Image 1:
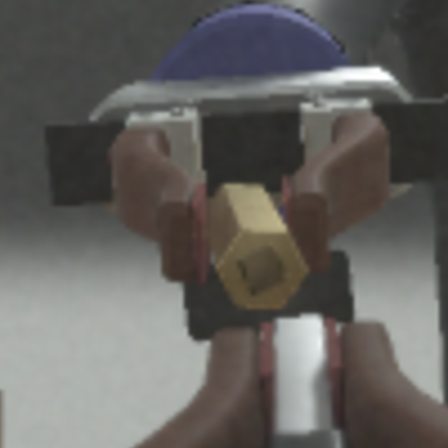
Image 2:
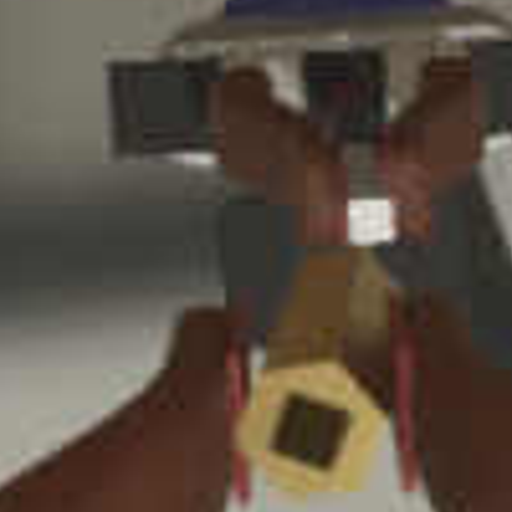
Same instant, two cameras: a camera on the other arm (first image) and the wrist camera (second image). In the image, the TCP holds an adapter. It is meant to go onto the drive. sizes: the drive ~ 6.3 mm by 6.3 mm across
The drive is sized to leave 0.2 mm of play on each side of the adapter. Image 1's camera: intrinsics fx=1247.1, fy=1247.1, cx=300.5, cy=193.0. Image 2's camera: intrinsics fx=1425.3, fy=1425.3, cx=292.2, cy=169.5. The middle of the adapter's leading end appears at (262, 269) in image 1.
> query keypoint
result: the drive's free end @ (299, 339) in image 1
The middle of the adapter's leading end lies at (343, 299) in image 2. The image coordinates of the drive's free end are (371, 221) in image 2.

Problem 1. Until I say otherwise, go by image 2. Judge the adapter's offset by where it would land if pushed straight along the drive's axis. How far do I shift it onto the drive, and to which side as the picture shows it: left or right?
5.1 mm to the right

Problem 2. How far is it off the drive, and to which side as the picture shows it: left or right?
5.1 mm to the left

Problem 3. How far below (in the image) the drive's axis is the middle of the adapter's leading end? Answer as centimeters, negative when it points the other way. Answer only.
0.22

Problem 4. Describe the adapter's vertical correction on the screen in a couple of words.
Move it up

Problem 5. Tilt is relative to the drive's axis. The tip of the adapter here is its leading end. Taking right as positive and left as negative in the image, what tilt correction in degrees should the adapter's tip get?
-6°

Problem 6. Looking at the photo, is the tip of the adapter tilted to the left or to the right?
To the right.

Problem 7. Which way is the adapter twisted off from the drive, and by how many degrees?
Clockwise, 22°
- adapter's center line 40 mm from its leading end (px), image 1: (241, 220)
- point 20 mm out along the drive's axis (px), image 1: (296, 299)
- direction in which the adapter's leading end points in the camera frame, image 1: [0.13, 0.18, -0.97]
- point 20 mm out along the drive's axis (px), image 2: (379, 256)
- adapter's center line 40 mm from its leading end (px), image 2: (312, 421)
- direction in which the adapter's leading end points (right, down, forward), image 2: [0.11, -0.21, 0.97]
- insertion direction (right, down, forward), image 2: [0.00, -0.20, 0.98]
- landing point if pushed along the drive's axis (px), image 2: (335, 235)
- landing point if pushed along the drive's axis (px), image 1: (260, 328)

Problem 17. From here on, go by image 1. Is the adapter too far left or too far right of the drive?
left
